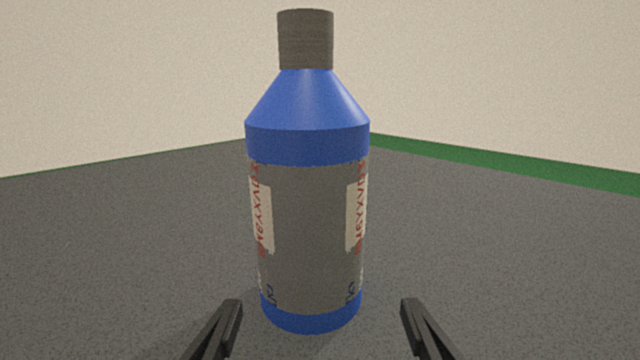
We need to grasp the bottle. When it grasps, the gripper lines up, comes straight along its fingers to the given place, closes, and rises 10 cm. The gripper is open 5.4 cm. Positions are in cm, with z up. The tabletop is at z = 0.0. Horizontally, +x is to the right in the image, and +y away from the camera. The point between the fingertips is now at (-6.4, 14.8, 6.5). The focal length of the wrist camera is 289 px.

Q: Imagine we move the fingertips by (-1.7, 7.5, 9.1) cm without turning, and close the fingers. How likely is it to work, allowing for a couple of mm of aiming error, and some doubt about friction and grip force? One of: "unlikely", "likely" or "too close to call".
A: too close to call
